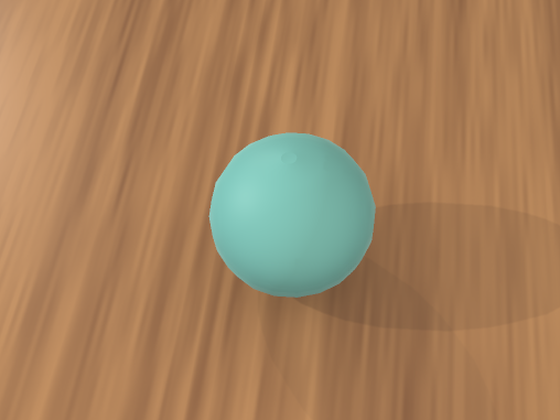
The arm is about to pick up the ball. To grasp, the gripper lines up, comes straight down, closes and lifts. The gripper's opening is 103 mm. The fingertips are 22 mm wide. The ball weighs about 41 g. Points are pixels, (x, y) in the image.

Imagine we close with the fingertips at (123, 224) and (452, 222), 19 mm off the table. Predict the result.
It's held firmly, and lifts cleanly.
